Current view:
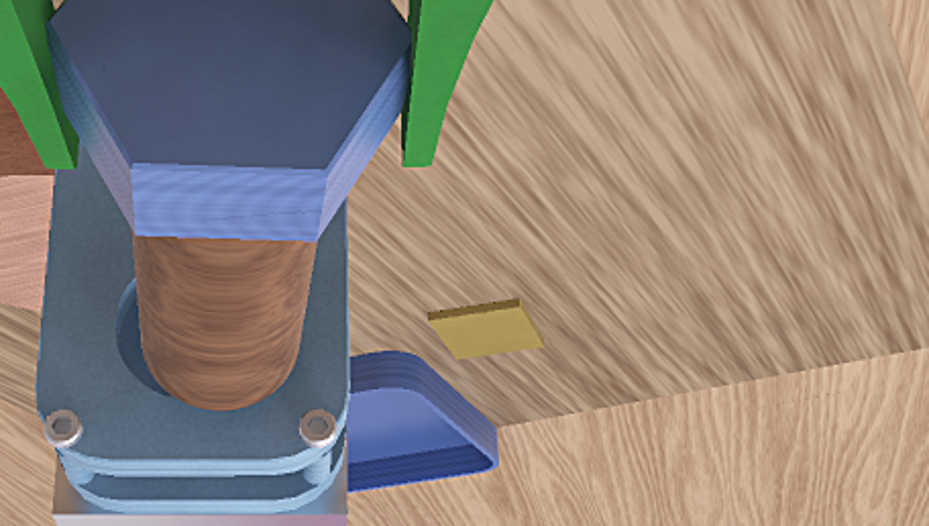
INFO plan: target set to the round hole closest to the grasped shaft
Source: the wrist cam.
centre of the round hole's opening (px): [197, 323]
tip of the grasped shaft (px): [220, 335]
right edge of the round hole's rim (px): [279, 311]
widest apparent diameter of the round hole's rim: 166 px
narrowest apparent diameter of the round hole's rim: 150 px
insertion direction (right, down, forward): [-0.02, 0.46, 0.89]
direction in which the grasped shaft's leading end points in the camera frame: [-0.08, 0.45, 0.89]
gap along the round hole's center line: 5 mm
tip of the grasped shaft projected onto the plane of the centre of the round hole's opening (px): [222, 347]

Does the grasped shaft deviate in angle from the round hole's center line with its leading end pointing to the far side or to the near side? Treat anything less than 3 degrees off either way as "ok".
ok

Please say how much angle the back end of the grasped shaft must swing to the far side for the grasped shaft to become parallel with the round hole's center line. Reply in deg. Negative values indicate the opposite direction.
1

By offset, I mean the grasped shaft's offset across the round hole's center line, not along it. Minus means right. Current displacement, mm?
-4 mm

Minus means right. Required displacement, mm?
4 mm

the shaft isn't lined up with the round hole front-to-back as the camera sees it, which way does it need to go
back, away from the camera

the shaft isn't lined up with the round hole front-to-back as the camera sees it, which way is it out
forward, toward the camera

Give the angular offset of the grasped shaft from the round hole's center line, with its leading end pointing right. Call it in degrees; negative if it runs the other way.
-4
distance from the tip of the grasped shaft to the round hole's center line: 6 mm
